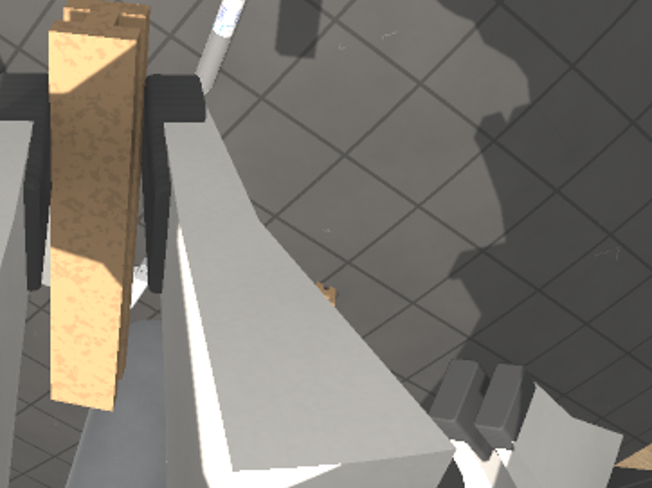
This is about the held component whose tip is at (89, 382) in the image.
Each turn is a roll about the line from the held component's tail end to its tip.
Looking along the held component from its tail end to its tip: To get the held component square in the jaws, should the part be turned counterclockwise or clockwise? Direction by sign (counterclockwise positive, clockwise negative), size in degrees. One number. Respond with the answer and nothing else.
12
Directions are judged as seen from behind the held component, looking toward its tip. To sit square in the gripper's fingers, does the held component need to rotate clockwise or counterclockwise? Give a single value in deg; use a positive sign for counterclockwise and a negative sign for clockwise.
12
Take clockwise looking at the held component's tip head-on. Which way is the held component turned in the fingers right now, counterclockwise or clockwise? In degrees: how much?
Counterclockwise, 12 deg
